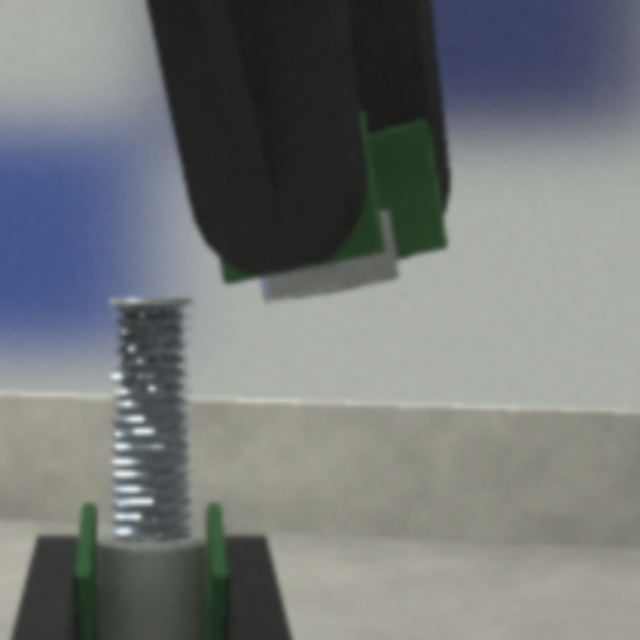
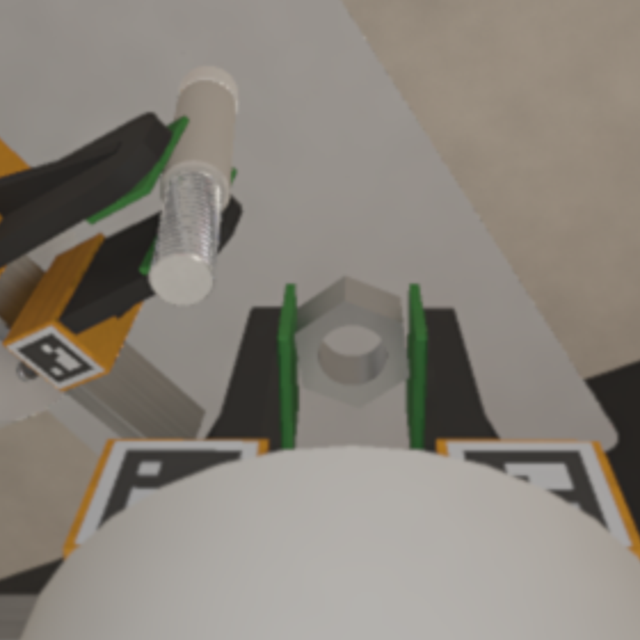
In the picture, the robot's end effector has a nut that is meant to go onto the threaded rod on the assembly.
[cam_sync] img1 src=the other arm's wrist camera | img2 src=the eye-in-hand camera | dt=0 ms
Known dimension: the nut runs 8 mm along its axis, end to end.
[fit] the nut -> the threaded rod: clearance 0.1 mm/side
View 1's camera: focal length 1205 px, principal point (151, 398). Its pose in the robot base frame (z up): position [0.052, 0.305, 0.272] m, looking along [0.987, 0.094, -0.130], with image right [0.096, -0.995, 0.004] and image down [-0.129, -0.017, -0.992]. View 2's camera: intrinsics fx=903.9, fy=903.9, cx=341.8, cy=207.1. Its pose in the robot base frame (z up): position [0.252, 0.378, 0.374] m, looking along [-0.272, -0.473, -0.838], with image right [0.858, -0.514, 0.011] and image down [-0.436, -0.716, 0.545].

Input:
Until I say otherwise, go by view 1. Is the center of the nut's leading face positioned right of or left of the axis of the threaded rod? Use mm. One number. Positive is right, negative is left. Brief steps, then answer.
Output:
Leading end at (329, 291), threaded rod at (151, 299)
Gap along the axis ≈ 1.5 mm
Pushed straight on, it lands at (329, 303)
Its miss has a component of 177.6 px right
Scale that way ≈ 8.32 px/mm
Offset = 177.6 / 8.32 = 21.3 mm
Answer: 21.3
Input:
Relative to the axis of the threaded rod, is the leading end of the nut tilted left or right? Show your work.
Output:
Leading end at (329, 291)
10 mm back along its center line: (317, 213)
If it were straight, that would be at (330, 212)
The difference has a component of 13.3 px left
At about 7.97 px/mm, that's 13.3 / 7.97 = 1.7 mm
Its tail end leans asin(1.7 / 10) = 10° that way, so its leading end points right
Answer: right
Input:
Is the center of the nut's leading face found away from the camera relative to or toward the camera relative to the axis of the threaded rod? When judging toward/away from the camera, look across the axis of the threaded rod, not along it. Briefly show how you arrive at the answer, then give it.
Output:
View 1: leading end at (329, 291), threaded rod at (151, 299)
View 2: leading end at (352, 327), threaded rod at (182, 281)
Let g be the gap along the axis, d the offset away from view 1's camera, and s the offset to the right in view 1
s ≈ 21.3 mm
In view 1 it looks 1.0 mm out along the axis: 1.0 g - 0.03 d = 1.0
In view 2 it looks 27.0 mm across the axis (right is positive): 0.72 d + 0.69 s = 27.0
Solving: g = 1.5 mm, d = 17.1 mm
Answer: away
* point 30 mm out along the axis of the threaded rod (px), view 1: (151, 33)
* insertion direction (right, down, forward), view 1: [0.00, 1.00, 0.05]
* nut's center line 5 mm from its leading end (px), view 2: (352, 343)
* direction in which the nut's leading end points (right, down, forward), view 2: [0.01, -0.37, 0.93]
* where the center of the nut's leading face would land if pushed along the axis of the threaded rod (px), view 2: (351, 321)
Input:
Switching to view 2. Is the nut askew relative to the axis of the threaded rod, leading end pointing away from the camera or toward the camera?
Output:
away
